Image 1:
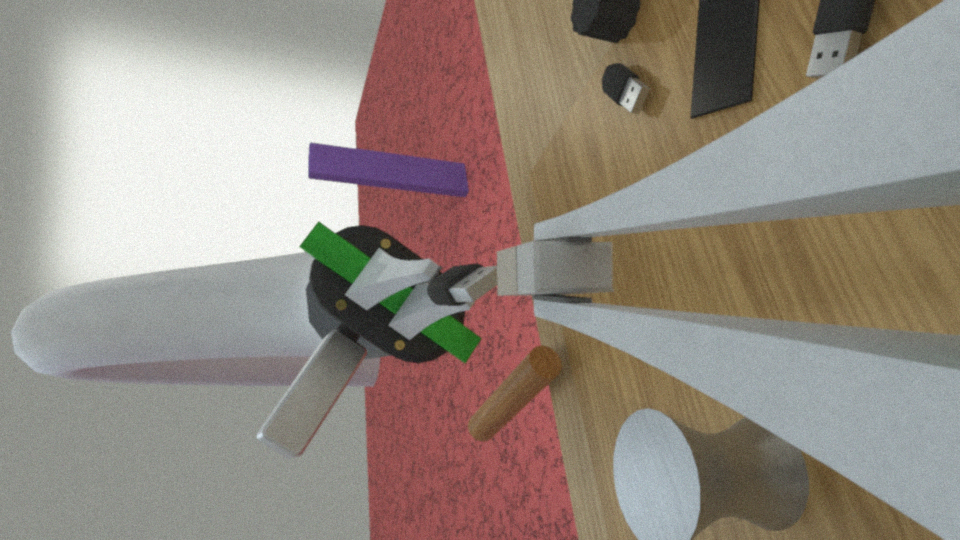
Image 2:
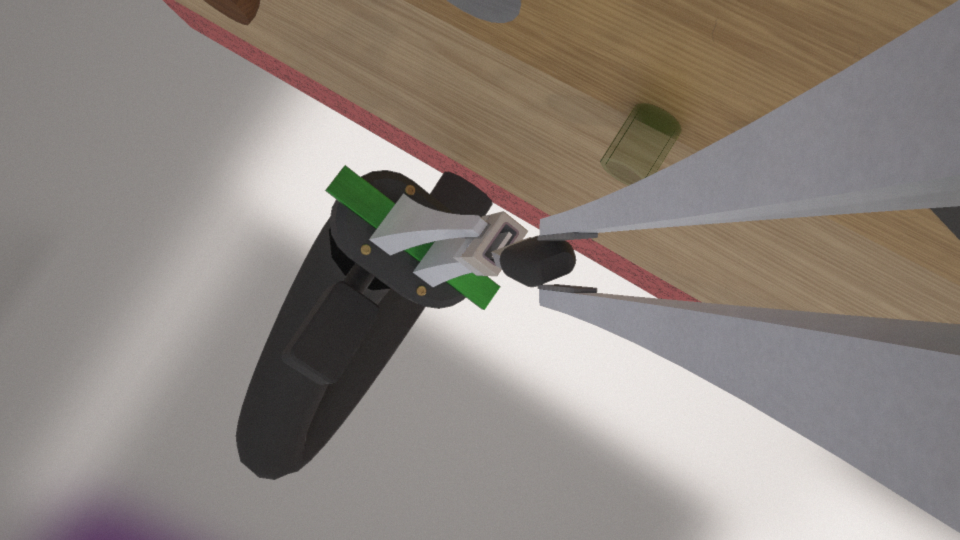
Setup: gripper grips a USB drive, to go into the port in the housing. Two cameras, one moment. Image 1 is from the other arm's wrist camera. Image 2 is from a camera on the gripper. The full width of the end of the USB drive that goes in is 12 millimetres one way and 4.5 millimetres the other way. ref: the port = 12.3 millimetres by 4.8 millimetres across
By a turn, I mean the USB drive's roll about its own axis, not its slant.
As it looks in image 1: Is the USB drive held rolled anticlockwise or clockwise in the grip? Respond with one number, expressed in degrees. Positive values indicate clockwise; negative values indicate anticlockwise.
+21.3
